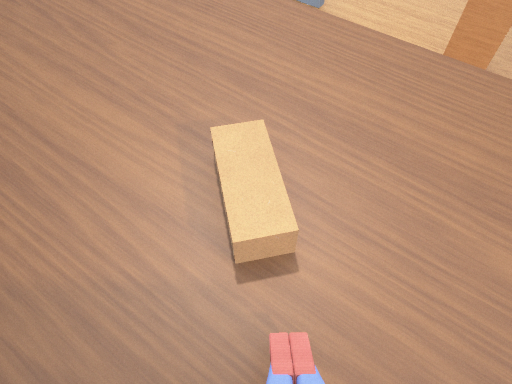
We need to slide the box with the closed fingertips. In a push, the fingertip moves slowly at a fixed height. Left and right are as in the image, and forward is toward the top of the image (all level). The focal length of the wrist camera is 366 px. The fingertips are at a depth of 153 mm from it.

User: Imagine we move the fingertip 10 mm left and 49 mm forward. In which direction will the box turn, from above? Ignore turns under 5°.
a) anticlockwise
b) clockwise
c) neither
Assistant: c

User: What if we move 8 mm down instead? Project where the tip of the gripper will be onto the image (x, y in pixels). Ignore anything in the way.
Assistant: [286, 344]
